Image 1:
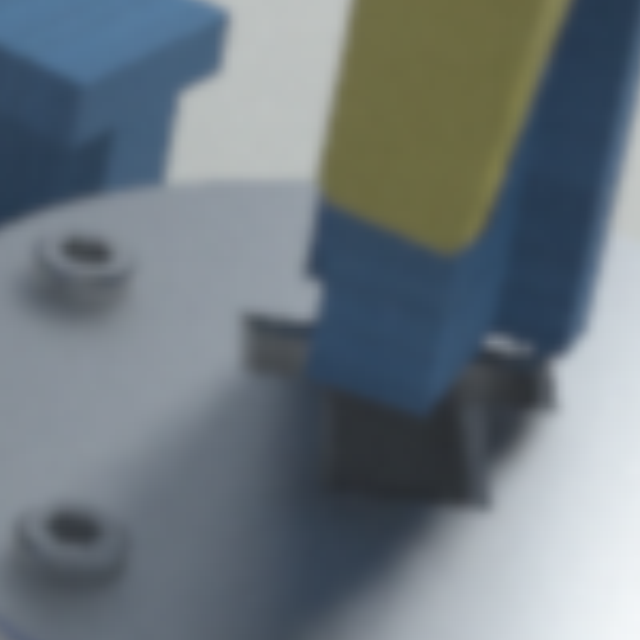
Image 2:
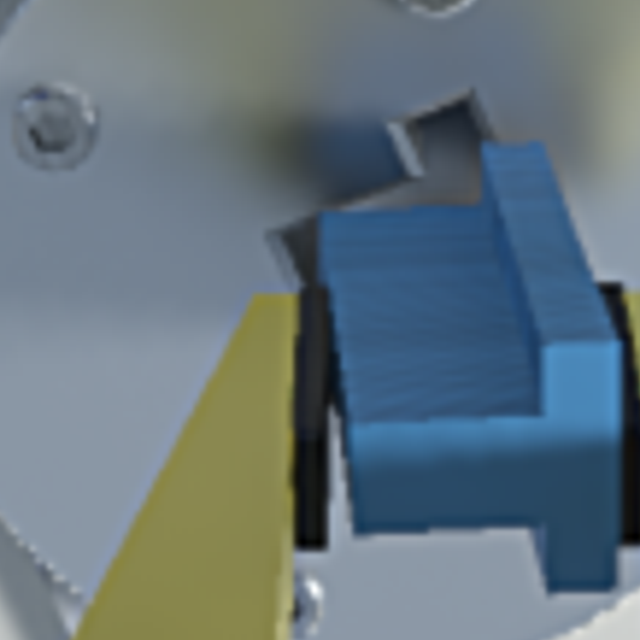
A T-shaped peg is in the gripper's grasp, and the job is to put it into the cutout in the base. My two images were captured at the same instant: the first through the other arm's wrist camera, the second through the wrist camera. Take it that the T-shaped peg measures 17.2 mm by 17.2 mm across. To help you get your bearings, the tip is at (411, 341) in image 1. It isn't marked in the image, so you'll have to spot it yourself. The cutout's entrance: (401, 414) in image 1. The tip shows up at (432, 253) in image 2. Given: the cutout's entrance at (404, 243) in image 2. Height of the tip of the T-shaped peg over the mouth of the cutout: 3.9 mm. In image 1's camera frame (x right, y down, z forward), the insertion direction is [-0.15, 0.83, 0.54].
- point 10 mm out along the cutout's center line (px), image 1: (431, 272)
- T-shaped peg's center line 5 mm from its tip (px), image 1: (426, 268)
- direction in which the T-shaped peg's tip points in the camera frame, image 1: [-0.15, 0.86, 0.49]
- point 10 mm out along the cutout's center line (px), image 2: (408, 298)
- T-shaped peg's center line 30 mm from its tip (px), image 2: (475, 434)
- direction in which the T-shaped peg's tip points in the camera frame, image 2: [-0.06, -0.18, 0.98]
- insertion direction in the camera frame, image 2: [0.00, -0.20, 0.98]
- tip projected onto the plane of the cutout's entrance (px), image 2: (430, 232)
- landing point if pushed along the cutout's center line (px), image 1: (400, 396)
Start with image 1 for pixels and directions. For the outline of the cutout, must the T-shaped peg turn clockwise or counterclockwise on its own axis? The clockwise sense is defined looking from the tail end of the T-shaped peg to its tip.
counterclockwise
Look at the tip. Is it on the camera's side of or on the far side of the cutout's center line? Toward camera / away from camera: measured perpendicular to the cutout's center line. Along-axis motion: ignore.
far side
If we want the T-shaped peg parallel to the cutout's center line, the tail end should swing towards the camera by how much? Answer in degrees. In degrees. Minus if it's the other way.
+4
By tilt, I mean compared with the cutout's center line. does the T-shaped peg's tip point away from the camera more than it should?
no
